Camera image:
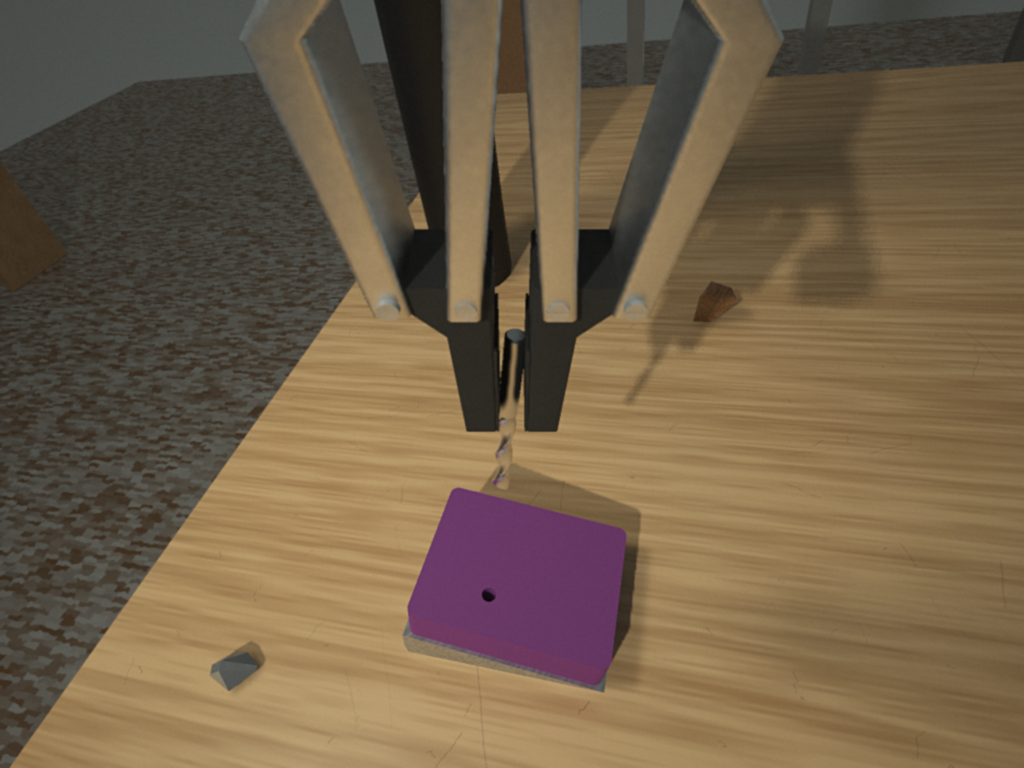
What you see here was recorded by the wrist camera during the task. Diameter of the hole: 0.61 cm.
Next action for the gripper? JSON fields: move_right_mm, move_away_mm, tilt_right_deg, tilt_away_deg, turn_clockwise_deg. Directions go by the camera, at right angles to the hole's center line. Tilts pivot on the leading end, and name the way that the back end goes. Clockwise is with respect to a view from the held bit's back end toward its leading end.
{"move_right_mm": 0.0, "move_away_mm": 0.0, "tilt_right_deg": 0, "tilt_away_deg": 0, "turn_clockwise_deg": 0}

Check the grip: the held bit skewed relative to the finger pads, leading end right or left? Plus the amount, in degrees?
Left, 4°

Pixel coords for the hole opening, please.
x=488, y=594

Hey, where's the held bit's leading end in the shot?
x=500, y=484

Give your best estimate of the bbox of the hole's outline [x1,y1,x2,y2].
[481, 587, 496, 601]

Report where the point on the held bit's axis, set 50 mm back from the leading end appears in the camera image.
x=511, y=372

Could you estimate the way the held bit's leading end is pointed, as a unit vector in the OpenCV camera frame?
[-0.07, 0.69, 0.72]

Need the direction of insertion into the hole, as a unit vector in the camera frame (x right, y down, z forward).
[-0.07, 0.69, 0.72]

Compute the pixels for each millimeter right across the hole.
2.4

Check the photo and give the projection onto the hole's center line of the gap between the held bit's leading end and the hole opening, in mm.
80.1 mm

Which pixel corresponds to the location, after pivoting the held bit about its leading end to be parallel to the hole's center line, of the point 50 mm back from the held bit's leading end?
x=511, y=373

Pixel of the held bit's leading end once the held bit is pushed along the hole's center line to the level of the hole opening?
x=489, y=594

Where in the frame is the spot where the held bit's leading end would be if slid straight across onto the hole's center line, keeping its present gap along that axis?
x=500, y=484
